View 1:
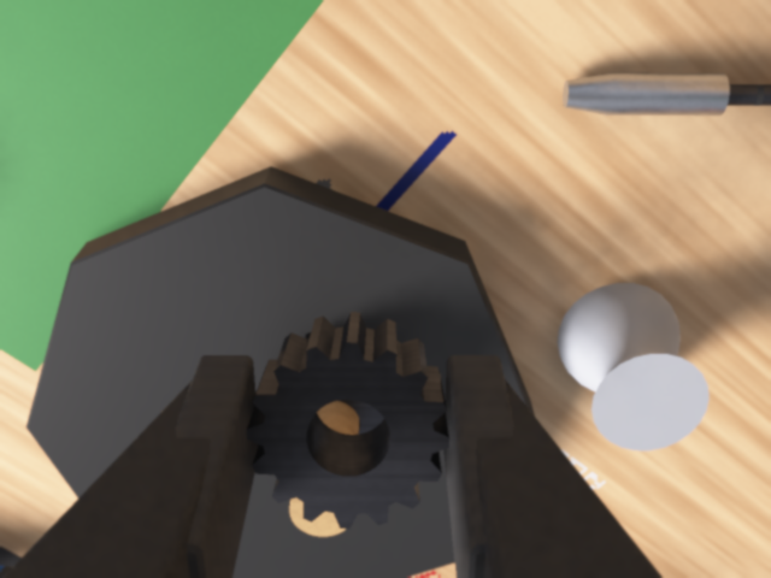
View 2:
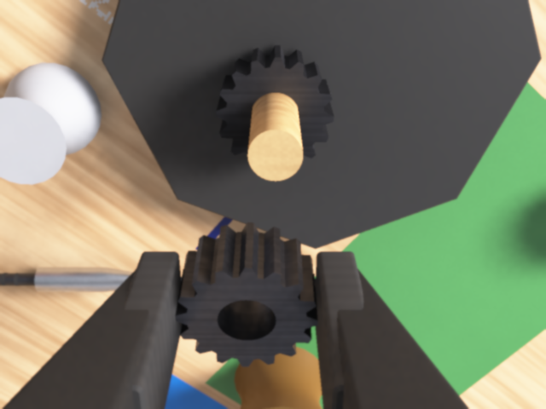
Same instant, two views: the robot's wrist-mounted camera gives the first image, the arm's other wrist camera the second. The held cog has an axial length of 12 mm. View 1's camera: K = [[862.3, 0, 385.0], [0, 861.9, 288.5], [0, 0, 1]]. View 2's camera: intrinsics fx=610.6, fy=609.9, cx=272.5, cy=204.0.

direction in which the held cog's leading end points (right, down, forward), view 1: [0.00, -0.27, 0.96]
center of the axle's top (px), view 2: (275, 155)
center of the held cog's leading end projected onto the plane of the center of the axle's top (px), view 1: (352, 384)
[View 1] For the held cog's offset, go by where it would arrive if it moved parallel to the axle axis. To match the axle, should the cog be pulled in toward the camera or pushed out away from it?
Pushed out
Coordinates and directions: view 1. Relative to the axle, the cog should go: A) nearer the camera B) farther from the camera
B
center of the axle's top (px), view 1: (322, 511)
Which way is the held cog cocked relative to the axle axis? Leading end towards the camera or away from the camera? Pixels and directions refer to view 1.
away
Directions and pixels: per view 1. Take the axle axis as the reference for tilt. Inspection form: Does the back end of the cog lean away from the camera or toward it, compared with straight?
The back end leans 10° toward the camera.
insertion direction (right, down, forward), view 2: [0.00, -0.44, 0.90]
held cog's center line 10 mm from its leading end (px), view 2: (247, 313)
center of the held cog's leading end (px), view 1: (352, 399)
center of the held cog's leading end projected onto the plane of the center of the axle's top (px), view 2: (249, 263)
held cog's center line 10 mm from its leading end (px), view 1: (349, 432)
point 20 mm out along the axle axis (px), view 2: (275, 206)
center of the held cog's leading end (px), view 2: (248, 273)
